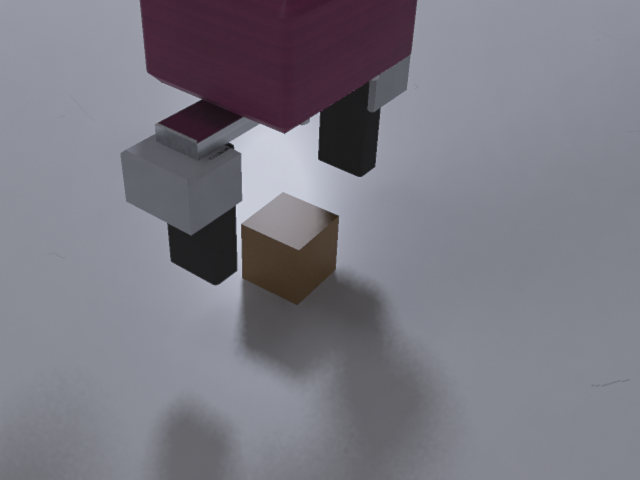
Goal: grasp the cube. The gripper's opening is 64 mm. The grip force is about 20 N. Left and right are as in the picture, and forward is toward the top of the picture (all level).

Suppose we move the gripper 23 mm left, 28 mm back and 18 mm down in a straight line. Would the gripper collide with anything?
Yes.
